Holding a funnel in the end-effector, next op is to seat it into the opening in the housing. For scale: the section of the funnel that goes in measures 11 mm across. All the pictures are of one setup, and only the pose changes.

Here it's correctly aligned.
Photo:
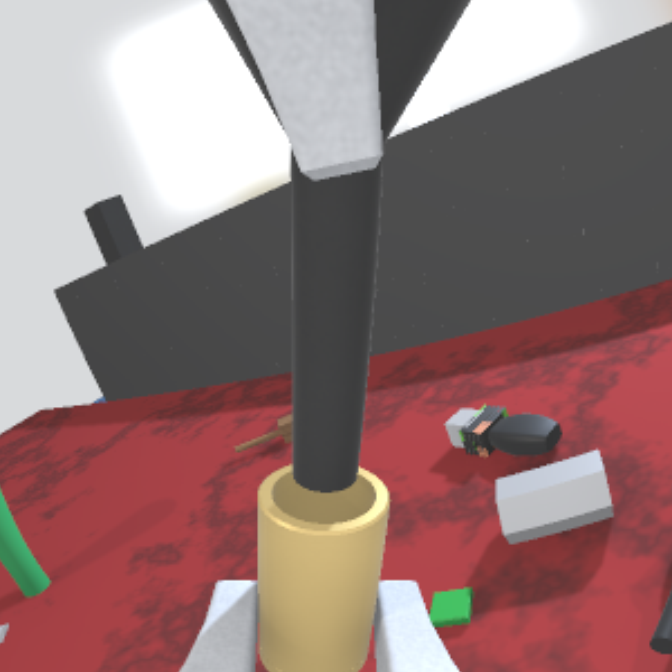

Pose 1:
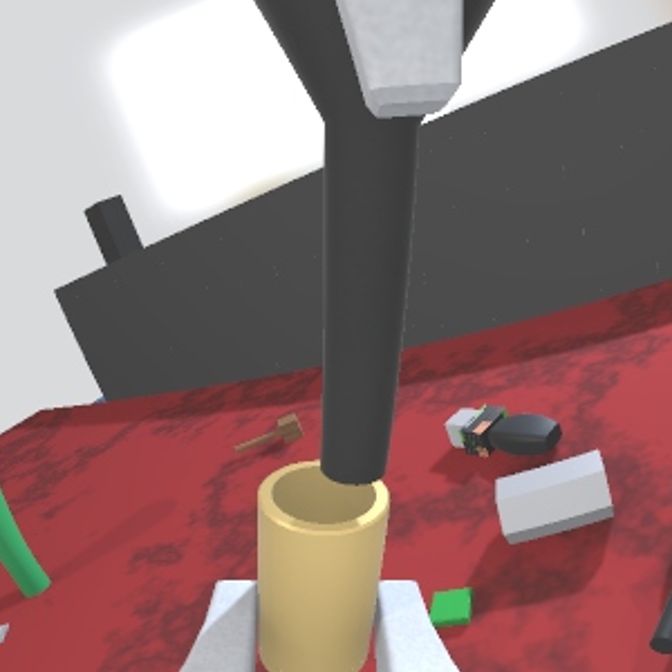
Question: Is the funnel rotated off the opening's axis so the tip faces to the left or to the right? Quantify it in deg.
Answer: 0°

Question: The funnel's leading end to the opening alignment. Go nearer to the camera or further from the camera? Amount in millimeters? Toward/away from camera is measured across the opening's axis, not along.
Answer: 1.3 mm further

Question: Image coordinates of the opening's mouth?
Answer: (324, 492)

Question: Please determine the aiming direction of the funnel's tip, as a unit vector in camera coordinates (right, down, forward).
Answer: [-0.02, 0.99, 0.15]

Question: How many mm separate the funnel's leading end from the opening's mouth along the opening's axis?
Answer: 5.3 mm
